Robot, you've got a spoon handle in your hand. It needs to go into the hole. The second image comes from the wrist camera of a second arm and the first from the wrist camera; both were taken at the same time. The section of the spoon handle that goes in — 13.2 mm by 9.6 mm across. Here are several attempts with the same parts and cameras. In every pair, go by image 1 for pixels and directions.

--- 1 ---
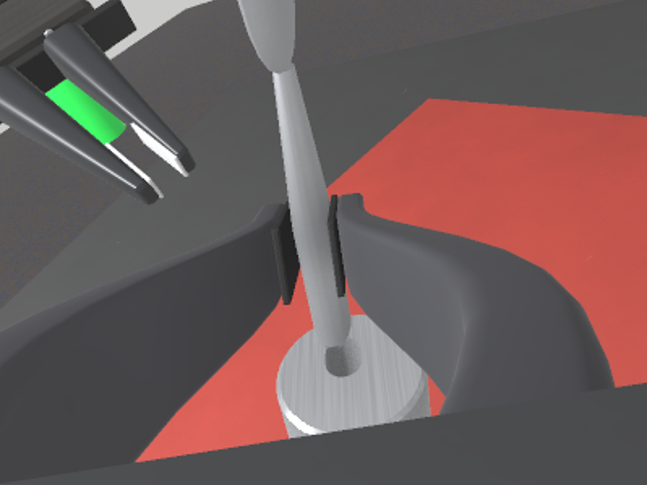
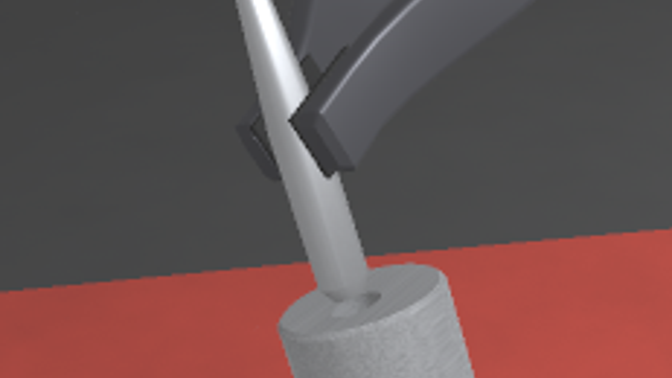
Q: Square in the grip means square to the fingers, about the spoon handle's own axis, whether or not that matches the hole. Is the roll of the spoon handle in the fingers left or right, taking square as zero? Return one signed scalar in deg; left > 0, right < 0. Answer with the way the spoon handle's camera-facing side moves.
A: 15

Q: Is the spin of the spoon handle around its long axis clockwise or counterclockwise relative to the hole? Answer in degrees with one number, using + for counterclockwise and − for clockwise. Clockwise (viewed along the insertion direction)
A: -15

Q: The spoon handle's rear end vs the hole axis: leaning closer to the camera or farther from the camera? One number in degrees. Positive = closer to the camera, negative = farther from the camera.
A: 0

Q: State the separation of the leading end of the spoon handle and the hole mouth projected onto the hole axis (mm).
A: 4.0

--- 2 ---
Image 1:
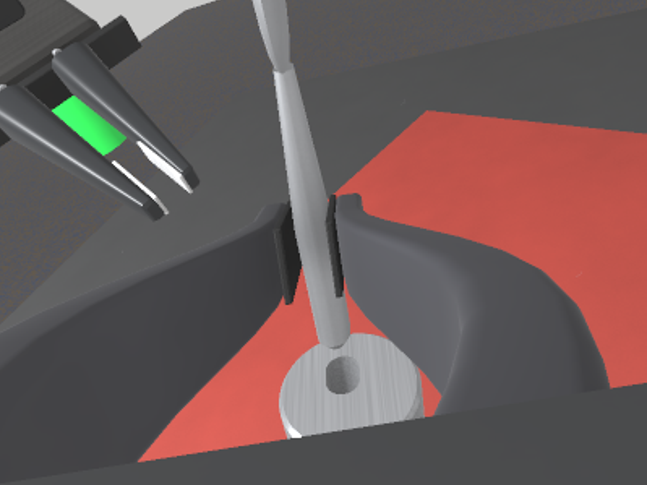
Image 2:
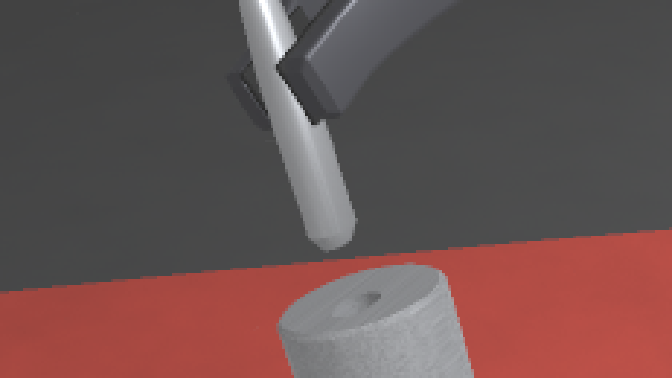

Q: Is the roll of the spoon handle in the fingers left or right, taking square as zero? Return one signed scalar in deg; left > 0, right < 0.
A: 0

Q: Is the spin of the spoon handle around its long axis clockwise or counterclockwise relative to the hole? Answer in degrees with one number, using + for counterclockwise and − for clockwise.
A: 0

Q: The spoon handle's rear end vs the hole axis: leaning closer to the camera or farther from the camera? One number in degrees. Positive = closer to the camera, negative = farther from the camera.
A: 0

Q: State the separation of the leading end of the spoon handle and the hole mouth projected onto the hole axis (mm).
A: 15.9

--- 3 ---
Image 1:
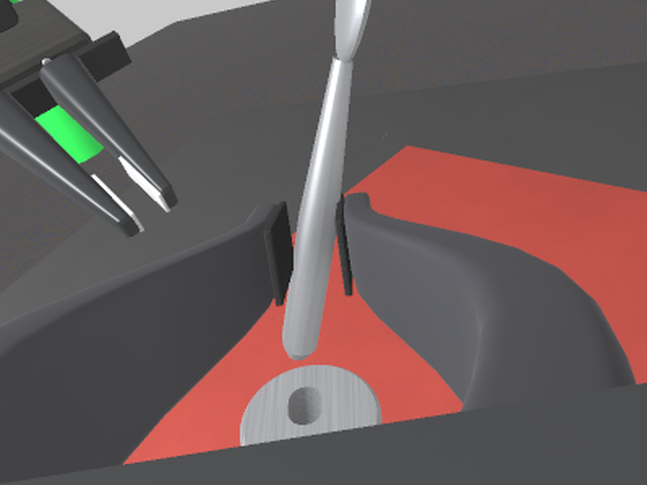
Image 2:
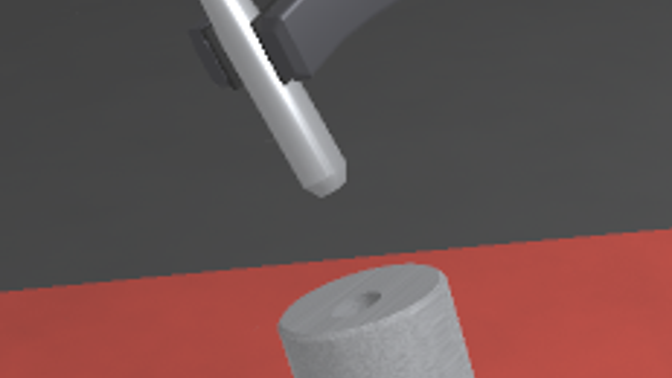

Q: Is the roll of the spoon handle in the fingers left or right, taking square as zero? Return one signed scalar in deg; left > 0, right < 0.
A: -9

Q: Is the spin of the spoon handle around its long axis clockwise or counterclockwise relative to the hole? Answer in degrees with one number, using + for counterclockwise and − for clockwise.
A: 8

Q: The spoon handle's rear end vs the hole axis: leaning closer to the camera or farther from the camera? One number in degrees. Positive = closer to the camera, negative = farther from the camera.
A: -4

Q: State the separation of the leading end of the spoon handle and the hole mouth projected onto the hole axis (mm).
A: 28.3

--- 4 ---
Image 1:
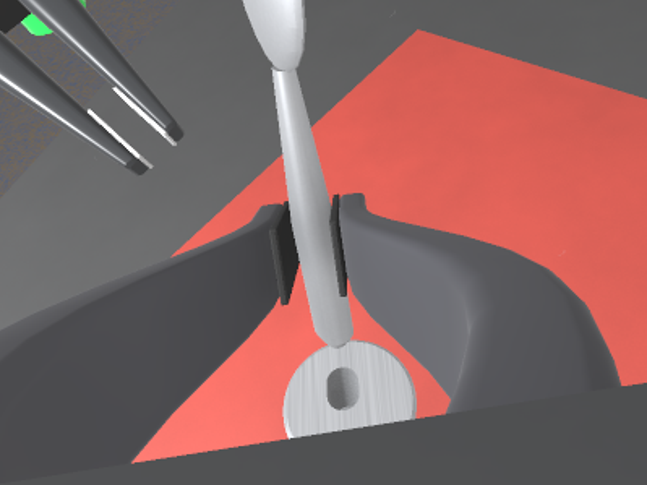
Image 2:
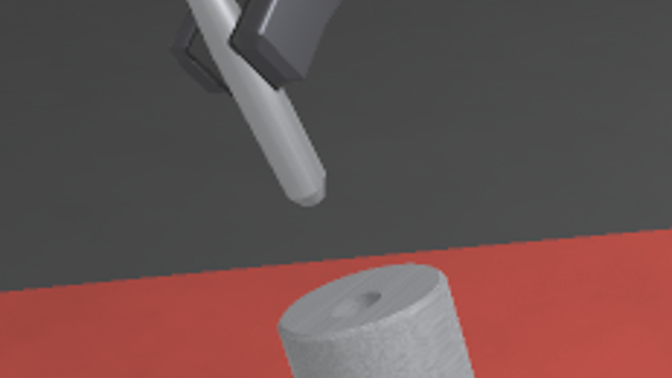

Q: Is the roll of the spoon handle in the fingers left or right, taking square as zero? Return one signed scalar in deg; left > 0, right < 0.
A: -31

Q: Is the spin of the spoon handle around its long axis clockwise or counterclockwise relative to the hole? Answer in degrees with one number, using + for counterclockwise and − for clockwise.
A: 31

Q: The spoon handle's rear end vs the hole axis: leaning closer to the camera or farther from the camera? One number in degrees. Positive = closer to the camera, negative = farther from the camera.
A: -16

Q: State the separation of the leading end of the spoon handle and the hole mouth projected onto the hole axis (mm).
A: 29.2

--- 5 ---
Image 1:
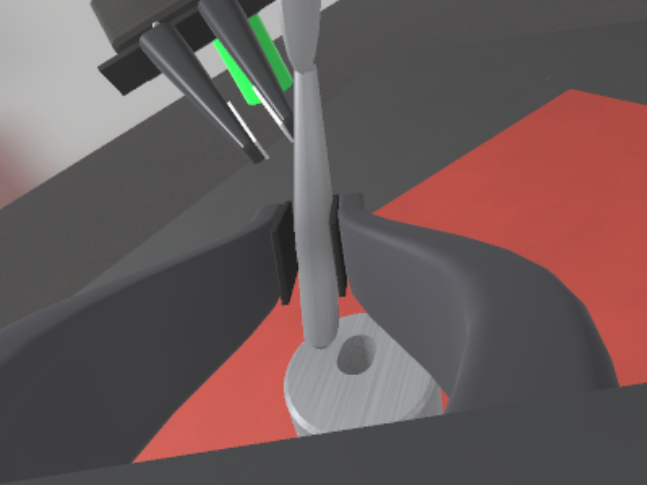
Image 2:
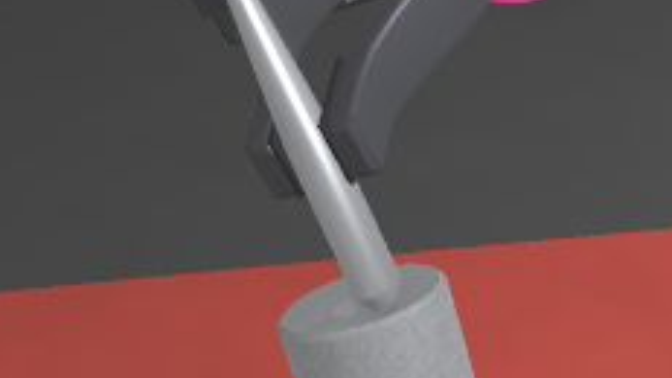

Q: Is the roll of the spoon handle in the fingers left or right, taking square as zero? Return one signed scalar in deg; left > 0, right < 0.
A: 13

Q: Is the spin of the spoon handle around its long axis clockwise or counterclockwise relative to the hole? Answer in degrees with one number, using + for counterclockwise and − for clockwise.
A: 7

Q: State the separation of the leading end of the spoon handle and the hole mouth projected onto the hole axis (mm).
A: 1.6
